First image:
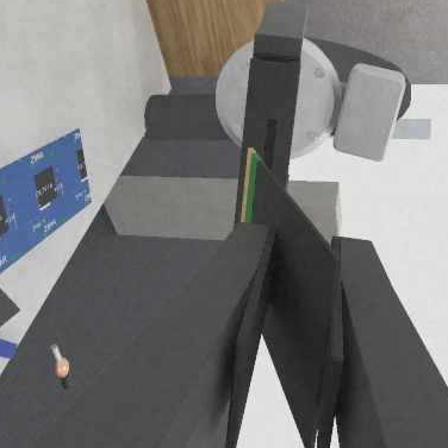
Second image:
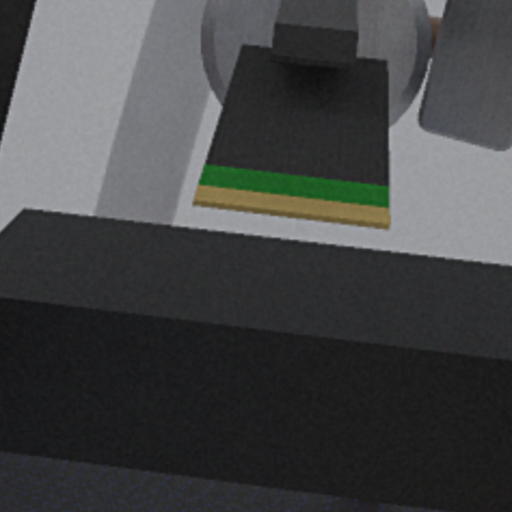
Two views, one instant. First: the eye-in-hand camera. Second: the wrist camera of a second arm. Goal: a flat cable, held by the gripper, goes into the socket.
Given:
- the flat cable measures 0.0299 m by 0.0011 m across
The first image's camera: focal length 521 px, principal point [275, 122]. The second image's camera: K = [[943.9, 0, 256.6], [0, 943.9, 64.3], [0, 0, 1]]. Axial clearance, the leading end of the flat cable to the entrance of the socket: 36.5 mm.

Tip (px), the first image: [244, 209]
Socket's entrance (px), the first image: [266, 169]
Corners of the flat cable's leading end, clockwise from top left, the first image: [248, 148], [252, 148], [240, 267], [236, 267]
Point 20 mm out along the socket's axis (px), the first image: [262, 191]
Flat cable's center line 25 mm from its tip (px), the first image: [269, 257]
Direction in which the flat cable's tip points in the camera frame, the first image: [-0.25, -0.21, 0.95]
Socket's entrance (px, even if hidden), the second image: [272, 292]
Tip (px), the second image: [290, 214]
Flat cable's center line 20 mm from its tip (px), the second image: [300, 145]
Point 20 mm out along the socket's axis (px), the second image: [281, 231]
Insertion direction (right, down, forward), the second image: [-0.08, 0.17, -0.98]
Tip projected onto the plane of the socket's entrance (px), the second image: [276, 320]
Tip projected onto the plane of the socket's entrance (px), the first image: [256, 166]

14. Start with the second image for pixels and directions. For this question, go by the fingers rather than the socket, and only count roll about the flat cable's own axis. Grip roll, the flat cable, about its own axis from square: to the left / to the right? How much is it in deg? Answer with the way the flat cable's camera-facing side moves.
0.2 degrees right

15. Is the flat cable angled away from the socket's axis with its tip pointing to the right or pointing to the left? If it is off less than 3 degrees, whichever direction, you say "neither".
neither

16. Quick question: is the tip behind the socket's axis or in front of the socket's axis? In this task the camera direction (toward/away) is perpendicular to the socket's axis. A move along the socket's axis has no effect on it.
Behind

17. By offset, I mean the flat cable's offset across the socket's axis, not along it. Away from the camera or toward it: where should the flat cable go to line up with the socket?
Toward it

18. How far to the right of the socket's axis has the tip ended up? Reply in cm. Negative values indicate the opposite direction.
0.1

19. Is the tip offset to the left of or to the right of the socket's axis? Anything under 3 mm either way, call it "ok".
ok

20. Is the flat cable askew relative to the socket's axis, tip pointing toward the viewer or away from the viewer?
Away
